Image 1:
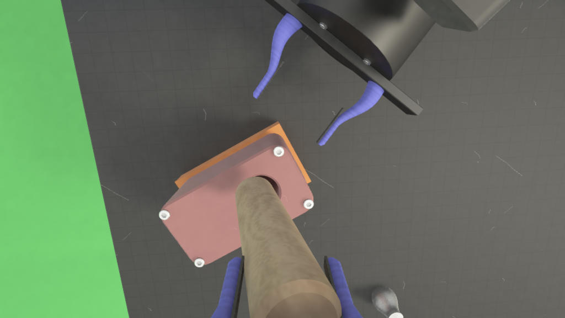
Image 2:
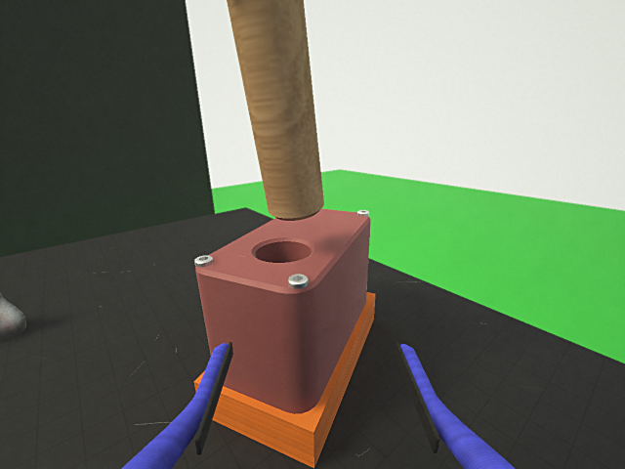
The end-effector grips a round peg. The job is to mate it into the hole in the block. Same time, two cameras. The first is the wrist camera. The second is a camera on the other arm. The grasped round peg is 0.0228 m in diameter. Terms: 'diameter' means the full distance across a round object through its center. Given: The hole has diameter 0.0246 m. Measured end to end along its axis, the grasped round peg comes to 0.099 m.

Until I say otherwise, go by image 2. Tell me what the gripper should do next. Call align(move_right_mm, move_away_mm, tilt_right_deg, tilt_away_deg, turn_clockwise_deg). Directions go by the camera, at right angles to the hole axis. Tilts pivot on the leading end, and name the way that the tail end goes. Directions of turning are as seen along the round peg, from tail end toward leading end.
align(-6.5, 3.8, 6, 6, 0)
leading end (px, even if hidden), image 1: (254, 194)
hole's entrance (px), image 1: (261, 193)
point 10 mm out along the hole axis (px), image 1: (260, 199)
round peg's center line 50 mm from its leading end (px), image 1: (267, 233)
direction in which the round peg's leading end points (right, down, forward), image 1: [-0.21, -0.19, 0.96]
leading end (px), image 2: (296, 210)
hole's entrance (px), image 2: (283, 248)
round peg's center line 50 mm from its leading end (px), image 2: (276, 71)
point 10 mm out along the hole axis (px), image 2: (282, 227)
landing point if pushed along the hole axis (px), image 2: (298, 251)
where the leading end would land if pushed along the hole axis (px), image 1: (255, 184)
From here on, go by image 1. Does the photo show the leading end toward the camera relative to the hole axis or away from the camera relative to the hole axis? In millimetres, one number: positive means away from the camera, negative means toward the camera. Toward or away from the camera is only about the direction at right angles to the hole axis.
-6
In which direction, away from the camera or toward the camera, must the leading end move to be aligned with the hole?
away
